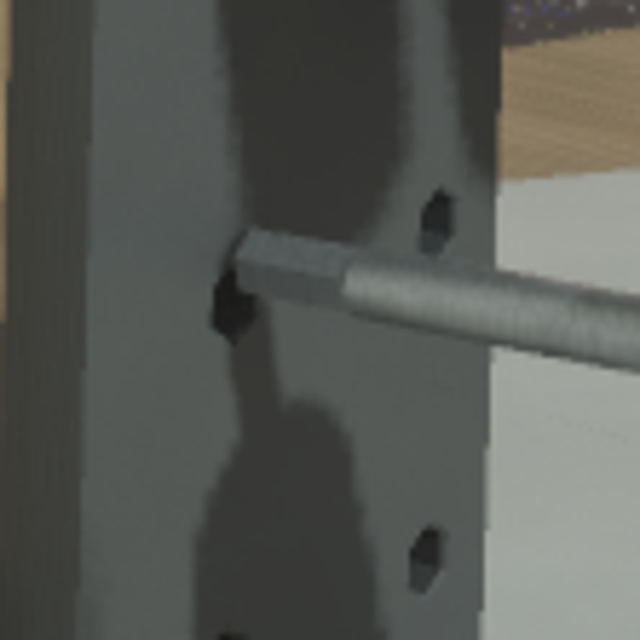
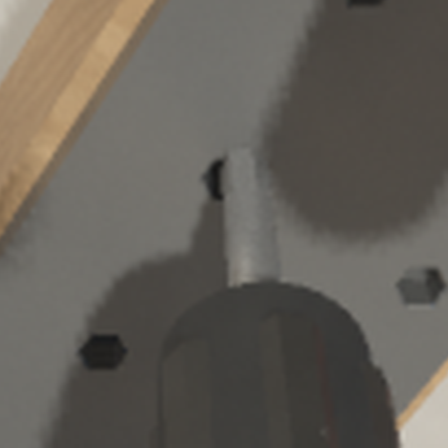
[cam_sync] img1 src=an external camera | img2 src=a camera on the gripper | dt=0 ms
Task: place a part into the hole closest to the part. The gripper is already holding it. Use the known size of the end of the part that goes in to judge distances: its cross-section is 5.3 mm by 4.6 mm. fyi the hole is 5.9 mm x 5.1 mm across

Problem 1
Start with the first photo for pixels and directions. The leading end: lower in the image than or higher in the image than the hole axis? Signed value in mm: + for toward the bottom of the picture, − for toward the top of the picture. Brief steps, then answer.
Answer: Leading end at [251, 260], hole at [236, 301]
Gap along the axis ≈ 1.1 mm
Pushed straight in, it lands at [238, 257]
Its miss has a component of 43.4 px toward the top of the picture
Scale that way ≈ 13.94 px/mm
Offset = 43.4 / 13.94 = 3.1 mm
=> -3.1
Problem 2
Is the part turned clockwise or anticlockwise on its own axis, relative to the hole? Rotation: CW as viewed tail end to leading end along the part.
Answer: anticlockwise
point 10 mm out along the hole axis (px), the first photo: [347, 324]
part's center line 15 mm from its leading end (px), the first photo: [423, 293]
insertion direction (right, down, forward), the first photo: [-0.88, -0.07, 0.48]
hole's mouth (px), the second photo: [227, 181]
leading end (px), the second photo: [244, 164]
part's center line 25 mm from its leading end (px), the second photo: [255, 278]
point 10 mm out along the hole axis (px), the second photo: [229, 223]
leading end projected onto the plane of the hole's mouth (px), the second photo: [244, 160]
